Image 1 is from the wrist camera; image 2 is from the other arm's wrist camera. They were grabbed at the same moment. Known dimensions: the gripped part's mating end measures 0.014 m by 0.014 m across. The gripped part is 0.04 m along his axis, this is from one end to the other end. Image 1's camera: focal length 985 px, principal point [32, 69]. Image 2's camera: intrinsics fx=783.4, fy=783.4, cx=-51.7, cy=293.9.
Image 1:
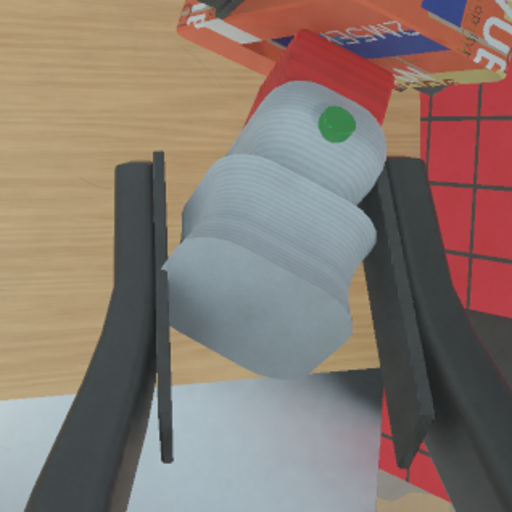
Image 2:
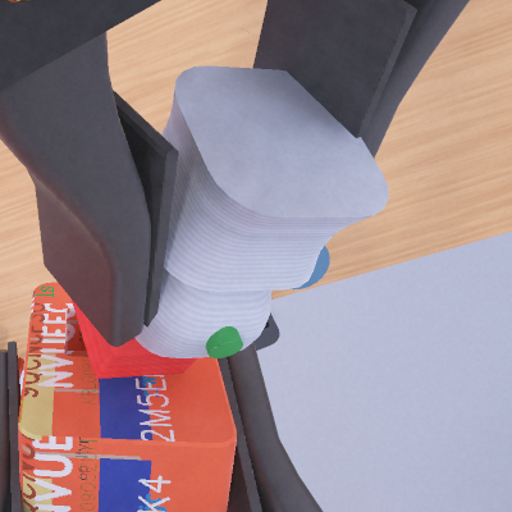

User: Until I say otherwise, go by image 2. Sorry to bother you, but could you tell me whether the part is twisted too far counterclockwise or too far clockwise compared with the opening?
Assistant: Counterclockwise
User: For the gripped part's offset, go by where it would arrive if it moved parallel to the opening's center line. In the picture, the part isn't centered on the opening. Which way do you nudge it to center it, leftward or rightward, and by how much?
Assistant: Leftward, 1.8 mm
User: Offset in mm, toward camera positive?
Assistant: 8.0 mm
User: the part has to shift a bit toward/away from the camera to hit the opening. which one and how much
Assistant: away, 8.0 mm
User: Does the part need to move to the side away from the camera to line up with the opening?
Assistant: Yes
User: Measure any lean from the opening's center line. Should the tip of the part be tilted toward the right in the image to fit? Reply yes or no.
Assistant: yes
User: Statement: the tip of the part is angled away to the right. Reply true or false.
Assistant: false
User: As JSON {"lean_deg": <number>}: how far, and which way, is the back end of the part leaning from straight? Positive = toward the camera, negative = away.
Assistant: {"lean_deg": 24}
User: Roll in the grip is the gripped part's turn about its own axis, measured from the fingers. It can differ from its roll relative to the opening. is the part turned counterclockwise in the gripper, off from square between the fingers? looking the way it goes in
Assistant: no
